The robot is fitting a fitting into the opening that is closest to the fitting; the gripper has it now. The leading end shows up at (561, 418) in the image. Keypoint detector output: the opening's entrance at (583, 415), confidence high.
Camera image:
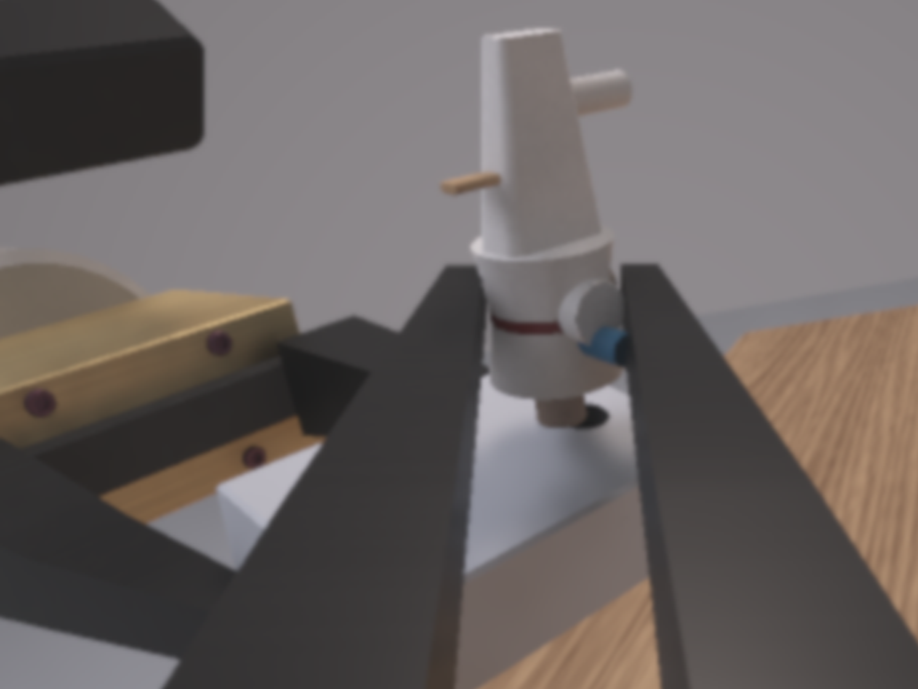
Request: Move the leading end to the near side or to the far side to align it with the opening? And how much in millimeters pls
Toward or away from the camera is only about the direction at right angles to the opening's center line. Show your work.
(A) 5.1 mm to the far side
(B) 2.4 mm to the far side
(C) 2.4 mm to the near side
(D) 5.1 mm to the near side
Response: Leading end at (561, 418), opening at (583, 415)
Gap along the axis ≈ 2.6 mm
Pushed straight in, it lands at (561, 436)
Its miss has a component of 20.4 px to the near side
Scale that way ≈ 3.97 px/mm
Offset = 20.4 / 3.97 = 5.1 mm
Answer: A
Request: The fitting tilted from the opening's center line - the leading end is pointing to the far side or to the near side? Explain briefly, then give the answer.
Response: If it were straight, the fitting would be seen about 60° from end-on
It's seen about 65° from end-on
Its back end leans 65 - 60 = 5° to the far side, so its leading end points to the near side
Answer: Near side
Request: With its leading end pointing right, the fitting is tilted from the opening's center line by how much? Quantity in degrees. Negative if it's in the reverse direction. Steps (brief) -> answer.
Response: Leading end at (561, 418)
30 mm back along its center line: (536, 177)
If it were straight, that would be at (558, 182)
The difference has a component of 23.0 px left
At about 9.03 px/mm, that's 23.0 / 9.03 = 2.5 mm
Its back end leans asin(2.5 / 30) = 5° that way, so its leading end points right
Answer: 5
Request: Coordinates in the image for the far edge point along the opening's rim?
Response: (582, 403)
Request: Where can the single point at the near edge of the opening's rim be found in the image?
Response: (583, 429)
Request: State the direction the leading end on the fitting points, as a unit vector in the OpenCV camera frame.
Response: [0.07, 0.90, 0.43]
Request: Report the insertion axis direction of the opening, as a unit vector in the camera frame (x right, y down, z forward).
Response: [-0.02, 0.86, 0.51]
